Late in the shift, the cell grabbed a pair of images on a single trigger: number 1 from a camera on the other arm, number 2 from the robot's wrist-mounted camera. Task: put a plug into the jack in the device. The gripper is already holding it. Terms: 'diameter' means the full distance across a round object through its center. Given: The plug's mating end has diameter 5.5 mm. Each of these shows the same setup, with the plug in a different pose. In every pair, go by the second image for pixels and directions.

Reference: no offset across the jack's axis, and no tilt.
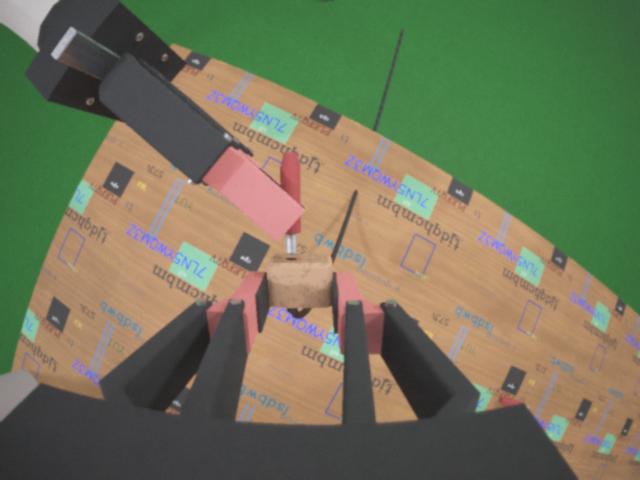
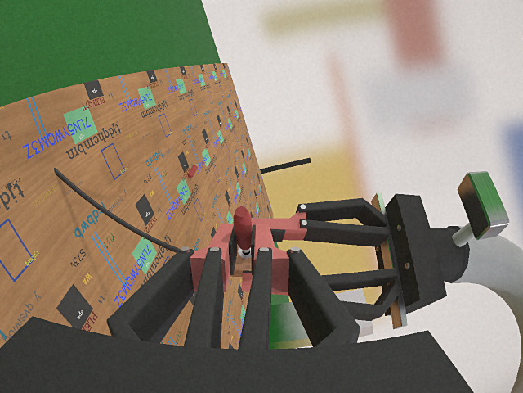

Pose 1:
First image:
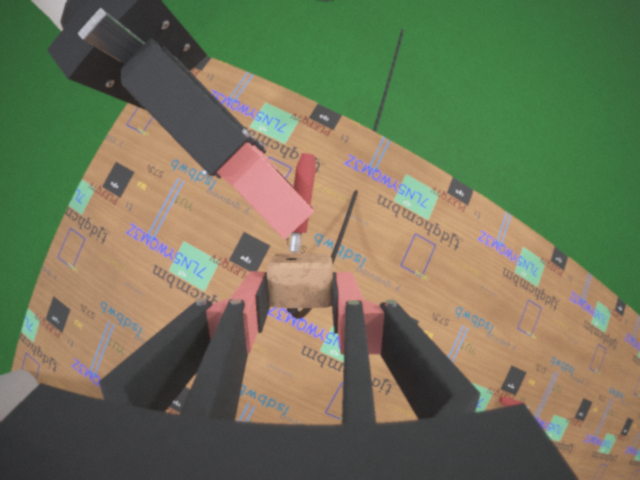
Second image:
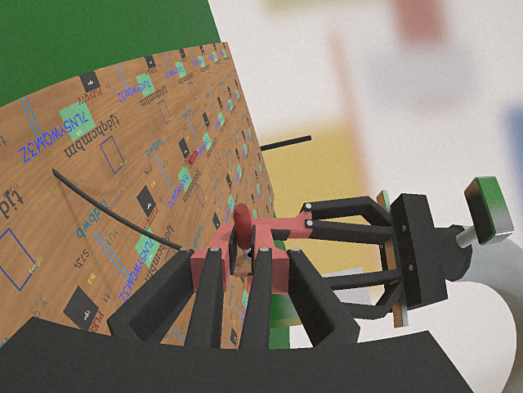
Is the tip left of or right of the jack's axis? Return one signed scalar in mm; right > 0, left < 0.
-3.6

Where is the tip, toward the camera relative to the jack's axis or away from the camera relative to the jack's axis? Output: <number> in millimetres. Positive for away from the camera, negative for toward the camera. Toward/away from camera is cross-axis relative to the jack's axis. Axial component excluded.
1.8

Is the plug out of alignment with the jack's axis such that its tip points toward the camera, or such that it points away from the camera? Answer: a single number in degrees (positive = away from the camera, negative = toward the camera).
-8

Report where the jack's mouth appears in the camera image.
[251, 253]

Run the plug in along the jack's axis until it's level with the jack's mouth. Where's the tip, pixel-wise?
[246, 252]

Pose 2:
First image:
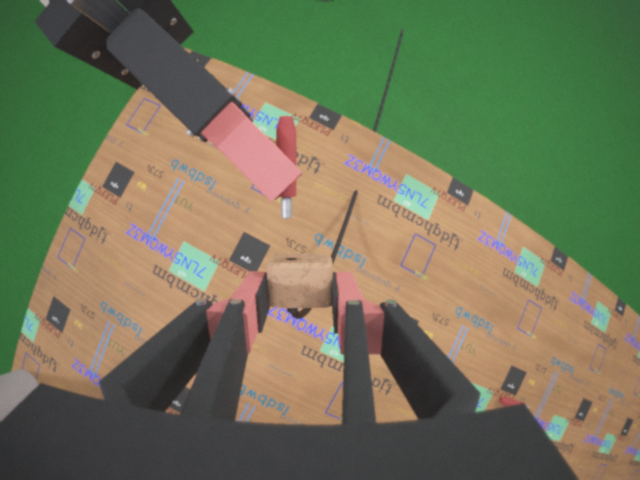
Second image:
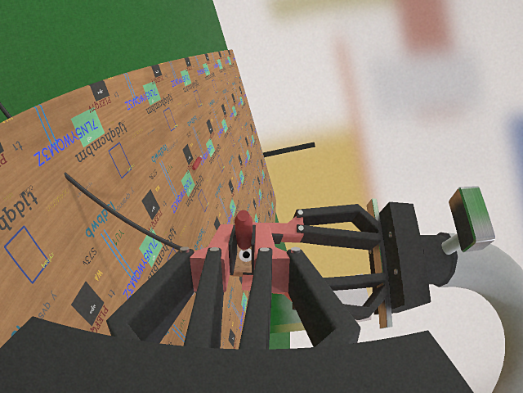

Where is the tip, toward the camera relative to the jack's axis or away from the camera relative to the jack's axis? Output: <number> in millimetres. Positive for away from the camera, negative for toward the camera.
-2.1

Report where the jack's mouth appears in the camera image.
[246, 254]

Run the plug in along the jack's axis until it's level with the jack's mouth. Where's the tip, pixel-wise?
[246, 257]

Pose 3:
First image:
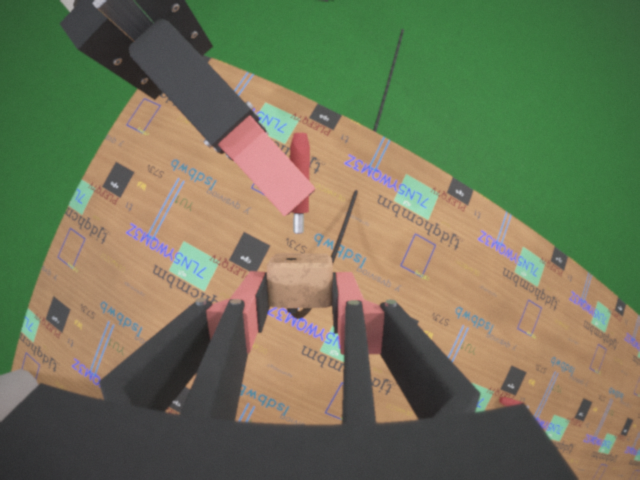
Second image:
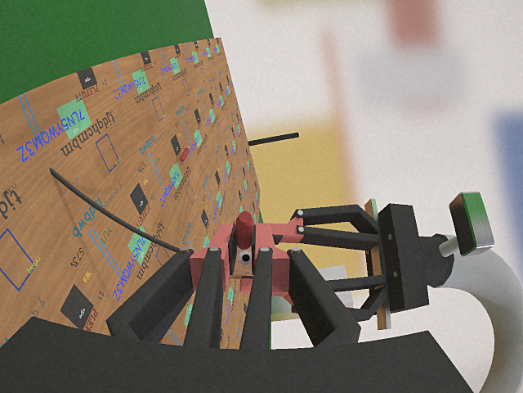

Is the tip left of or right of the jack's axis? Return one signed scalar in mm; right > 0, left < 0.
-1.8

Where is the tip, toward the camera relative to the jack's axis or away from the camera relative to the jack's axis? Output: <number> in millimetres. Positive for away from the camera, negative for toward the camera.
3.7

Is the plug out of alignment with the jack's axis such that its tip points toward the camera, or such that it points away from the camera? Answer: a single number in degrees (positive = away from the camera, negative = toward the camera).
-1

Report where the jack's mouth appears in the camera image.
[245, 257]

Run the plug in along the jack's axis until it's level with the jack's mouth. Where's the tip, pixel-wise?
[243, 253]
